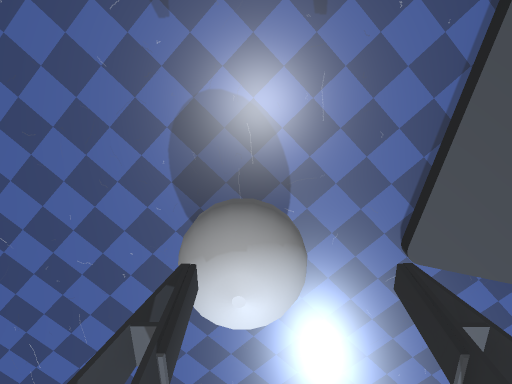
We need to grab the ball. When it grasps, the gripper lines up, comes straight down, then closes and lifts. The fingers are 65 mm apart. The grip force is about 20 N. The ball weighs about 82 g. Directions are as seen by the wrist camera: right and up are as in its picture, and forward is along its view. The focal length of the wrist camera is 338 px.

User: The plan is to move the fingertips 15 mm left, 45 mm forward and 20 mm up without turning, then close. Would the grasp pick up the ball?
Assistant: No

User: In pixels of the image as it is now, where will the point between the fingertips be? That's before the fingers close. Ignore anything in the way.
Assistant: [252, 208]
